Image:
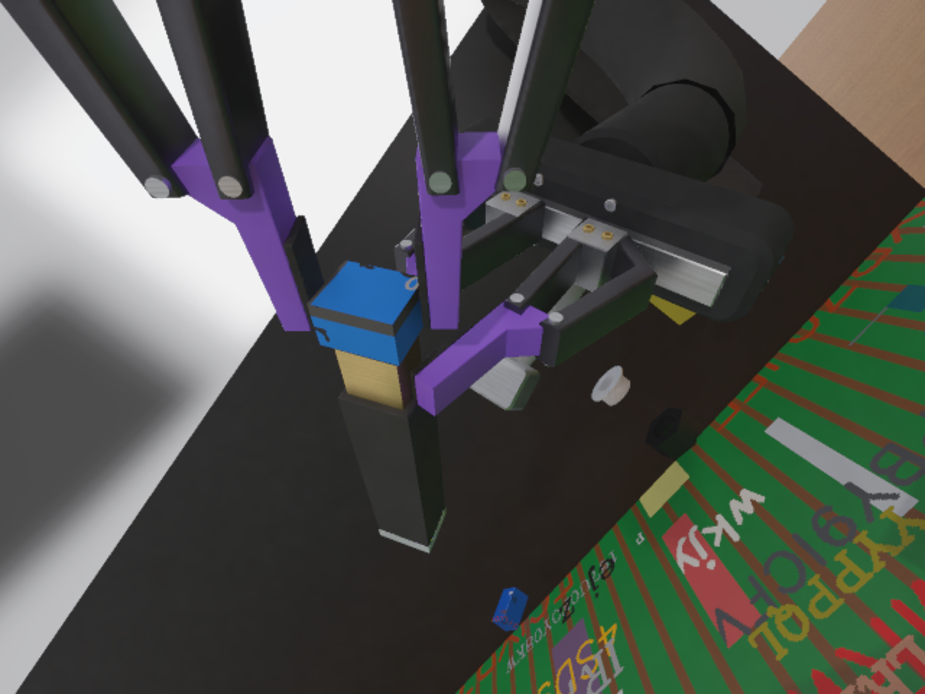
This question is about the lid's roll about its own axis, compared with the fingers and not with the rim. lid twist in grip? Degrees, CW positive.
+20°

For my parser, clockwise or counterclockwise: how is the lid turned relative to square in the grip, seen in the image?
clockwise
